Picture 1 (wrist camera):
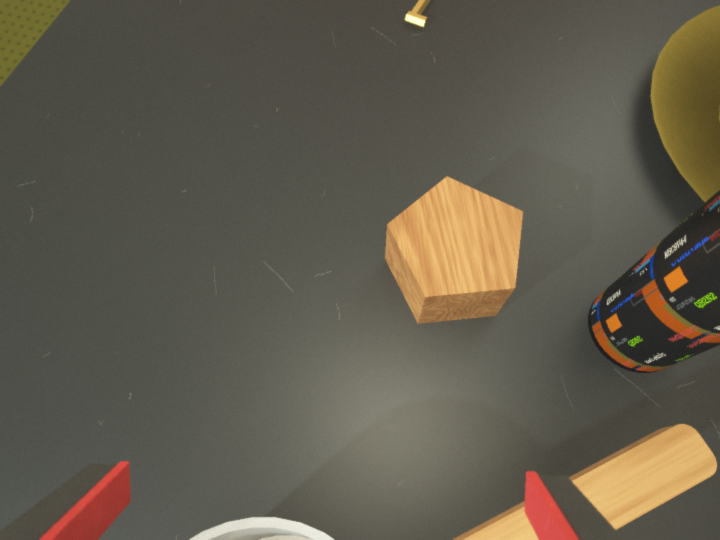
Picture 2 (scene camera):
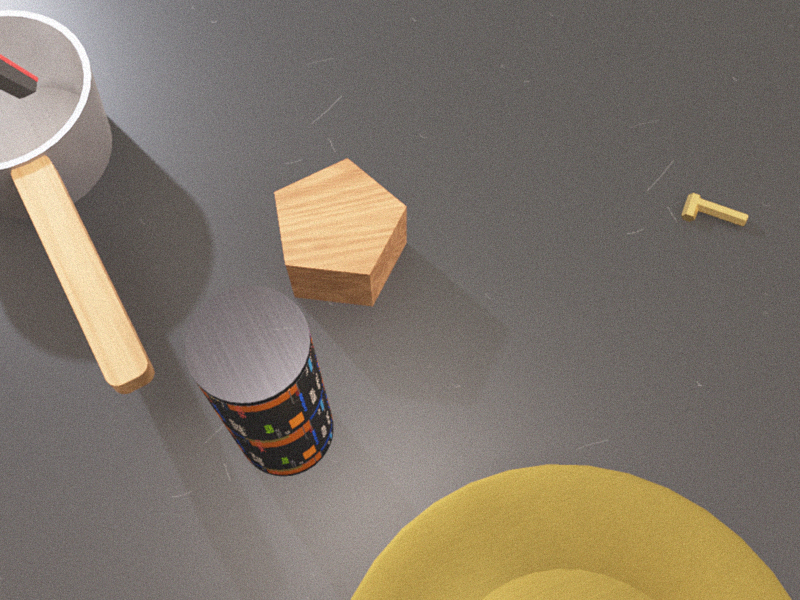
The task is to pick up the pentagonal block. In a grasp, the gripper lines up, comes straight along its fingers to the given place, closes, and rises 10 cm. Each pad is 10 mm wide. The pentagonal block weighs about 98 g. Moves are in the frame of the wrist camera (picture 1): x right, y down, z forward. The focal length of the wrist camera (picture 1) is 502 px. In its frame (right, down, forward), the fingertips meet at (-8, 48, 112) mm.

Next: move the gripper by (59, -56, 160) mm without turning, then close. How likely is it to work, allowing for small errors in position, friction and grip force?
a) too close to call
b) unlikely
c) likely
c

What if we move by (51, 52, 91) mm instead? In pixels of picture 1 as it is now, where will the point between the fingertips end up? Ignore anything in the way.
(468, 518)

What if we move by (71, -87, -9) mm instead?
(666, 79)

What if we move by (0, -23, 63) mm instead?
(338, 343)

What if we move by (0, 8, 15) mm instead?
(329, 493)
